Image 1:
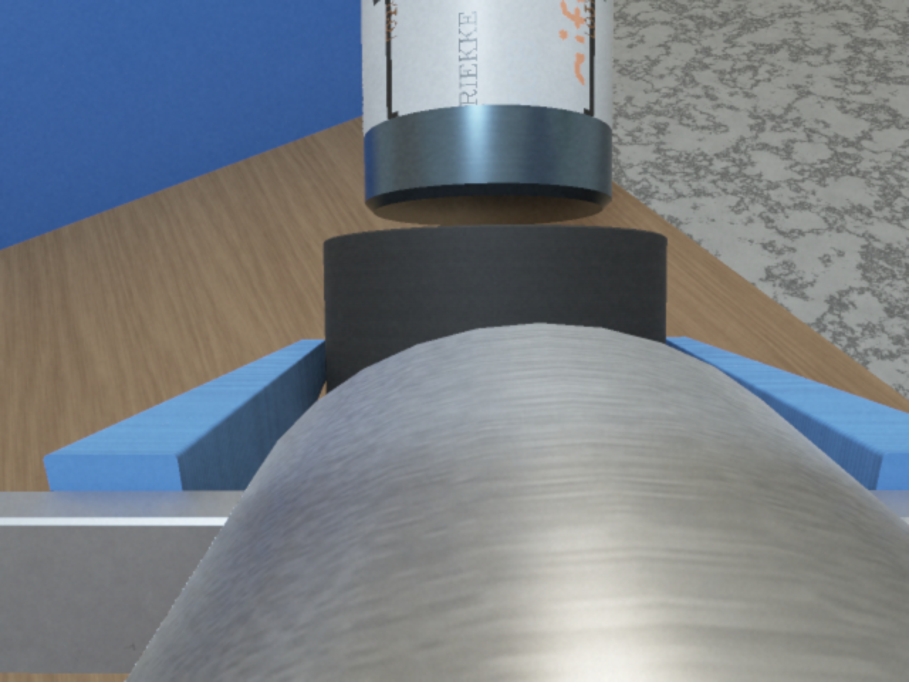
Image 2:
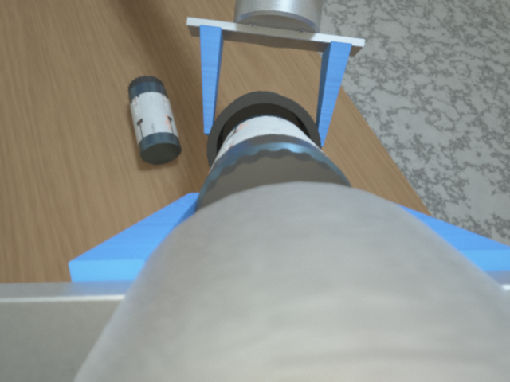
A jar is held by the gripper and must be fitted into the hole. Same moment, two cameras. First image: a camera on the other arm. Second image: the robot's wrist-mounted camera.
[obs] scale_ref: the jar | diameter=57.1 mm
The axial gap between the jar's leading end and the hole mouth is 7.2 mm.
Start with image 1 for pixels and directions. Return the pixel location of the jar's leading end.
(486, 213)

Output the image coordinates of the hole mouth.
(491, 243)

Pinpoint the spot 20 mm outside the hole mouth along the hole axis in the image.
(491, 155)

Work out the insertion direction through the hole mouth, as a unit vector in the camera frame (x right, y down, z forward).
[0.01, 1.00, 0.06]

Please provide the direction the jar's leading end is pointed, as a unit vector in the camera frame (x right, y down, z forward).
[0.01, 1.00, 0.06]

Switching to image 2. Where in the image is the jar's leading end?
(265, 158)

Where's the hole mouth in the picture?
(264, 152)

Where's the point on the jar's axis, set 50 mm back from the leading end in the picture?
(268, 179)

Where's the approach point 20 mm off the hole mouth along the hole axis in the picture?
(265, 158)

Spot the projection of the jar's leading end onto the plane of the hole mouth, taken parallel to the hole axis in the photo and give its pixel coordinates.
(265, 156)

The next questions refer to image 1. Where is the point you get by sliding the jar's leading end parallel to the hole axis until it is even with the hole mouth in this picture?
(487, 244)

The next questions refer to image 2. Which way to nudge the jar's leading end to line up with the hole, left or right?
Left

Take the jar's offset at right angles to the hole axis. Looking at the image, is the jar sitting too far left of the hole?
No

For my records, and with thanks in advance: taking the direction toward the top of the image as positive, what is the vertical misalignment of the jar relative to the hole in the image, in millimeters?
-3 mm

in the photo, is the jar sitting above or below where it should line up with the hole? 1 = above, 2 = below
2
